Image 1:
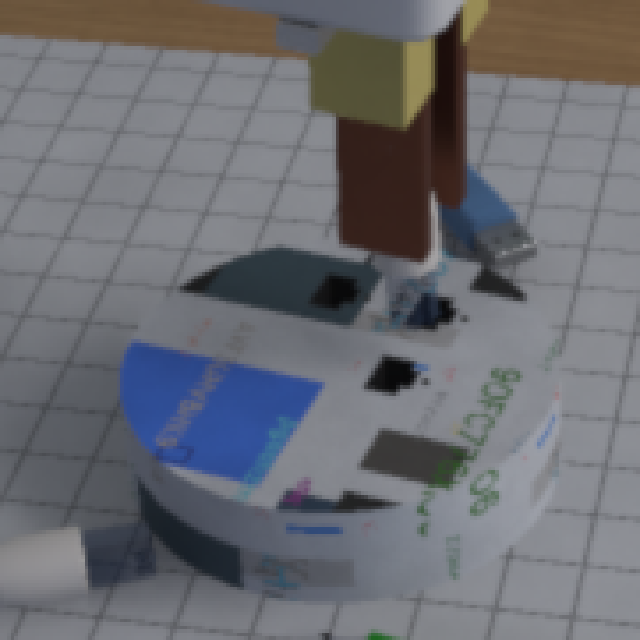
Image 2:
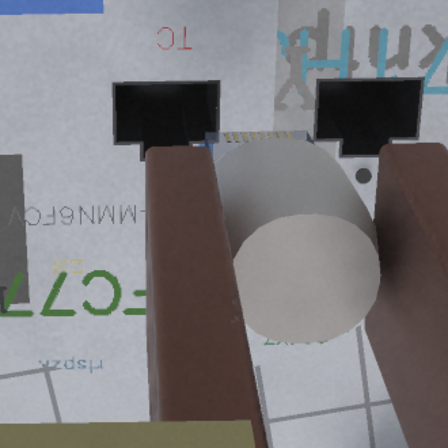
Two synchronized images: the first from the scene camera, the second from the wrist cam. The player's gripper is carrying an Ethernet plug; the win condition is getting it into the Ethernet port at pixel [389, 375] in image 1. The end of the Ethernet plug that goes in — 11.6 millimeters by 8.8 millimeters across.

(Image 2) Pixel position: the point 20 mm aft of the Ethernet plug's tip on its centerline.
(281, 221)

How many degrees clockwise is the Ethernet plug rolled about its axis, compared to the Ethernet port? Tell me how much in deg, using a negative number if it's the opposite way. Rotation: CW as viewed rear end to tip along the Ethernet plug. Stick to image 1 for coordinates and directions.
0.0

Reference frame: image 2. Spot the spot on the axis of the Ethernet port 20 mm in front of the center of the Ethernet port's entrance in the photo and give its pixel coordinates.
(174, 174)

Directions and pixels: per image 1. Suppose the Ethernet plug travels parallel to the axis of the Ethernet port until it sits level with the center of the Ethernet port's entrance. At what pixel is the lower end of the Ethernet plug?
(414, 351)

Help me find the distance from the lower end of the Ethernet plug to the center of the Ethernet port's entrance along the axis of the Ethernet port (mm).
10

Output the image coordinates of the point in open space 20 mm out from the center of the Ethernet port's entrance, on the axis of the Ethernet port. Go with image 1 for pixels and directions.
(386, 304)

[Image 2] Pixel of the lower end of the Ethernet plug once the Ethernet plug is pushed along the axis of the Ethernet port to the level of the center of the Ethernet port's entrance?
(245, 127)

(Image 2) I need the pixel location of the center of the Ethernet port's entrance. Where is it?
(166, 113)

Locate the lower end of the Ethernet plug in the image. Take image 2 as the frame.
(254, 158)

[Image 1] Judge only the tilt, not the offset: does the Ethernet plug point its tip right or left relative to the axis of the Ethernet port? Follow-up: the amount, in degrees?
2.5 degrees right

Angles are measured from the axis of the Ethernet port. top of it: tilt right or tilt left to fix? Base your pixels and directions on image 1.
right

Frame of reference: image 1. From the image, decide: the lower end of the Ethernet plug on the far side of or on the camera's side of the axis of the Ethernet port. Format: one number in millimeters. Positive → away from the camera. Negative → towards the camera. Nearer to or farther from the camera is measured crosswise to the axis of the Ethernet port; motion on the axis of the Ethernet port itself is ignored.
8

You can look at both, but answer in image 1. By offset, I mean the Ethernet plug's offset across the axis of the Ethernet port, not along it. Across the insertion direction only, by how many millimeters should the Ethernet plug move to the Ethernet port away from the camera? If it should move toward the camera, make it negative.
-8 mm

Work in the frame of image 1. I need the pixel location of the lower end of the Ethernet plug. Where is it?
(412, 315)

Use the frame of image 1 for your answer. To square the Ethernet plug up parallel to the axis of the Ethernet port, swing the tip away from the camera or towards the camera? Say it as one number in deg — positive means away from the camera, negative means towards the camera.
1.8

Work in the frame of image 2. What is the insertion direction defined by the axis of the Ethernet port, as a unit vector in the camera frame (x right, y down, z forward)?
[-0.01, -0.40, 0.92]

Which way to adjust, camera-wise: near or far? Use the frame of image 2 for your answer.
Near.

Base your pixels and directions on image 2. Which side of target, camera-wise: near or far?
Far.
